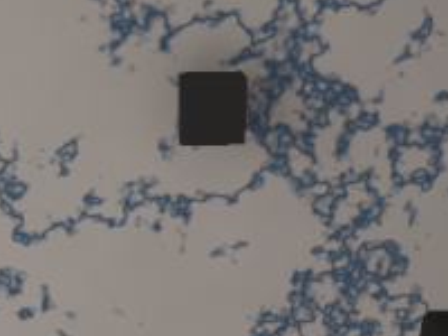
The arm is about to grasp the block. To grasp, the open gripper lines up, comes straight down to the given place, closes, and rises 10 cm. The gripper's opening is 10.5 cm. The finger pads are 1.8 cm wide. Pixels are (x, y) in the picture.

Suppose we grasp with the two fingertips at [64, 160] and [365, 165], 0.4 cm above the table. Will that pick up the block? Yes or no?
No
